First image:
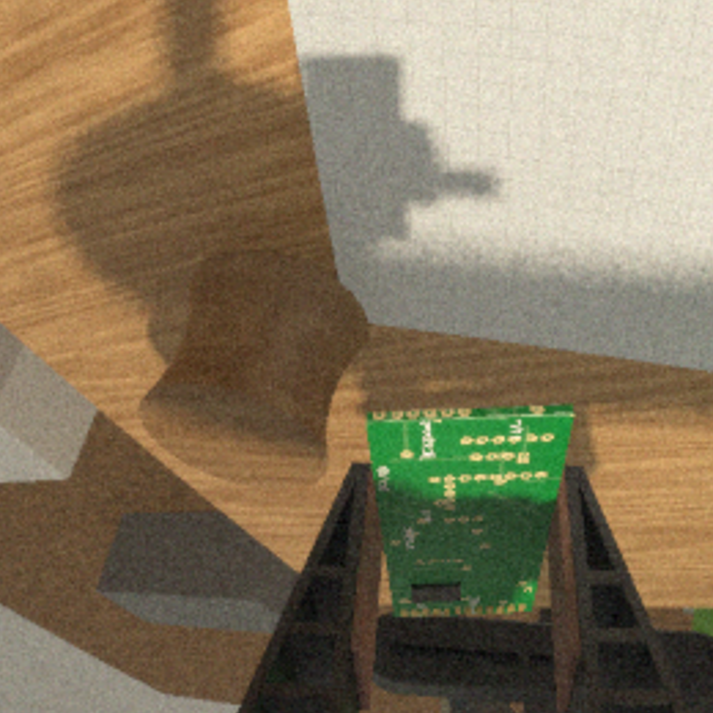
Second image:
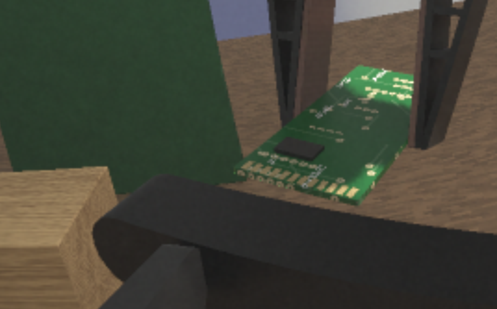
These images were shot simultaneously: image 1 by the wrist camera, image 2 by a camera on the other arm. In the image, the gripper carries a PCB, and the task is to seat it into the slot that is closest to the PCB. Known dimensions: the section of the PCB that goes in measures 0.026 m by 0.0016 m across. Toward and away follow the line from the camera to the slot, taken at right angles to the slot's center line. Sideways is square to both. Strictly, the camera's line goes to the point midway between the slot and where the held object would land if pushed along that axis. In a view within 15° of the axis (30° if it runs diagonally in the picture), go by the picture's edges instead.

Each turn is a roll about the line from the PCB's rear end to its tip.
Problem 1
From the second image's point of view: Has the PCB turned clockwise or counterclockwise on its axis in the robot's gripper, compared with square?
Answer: clockwise
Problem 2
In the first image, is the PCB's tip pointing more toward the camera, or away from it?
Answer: away
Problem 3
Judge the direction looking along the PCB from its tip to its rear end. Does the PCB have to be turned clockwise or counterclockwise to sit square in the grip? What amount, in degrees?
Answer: counterclockwise, 4°
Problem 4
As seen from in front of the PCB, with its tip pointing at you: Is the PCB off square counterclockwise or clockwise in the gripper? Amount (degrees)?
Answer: clockwise, 4°
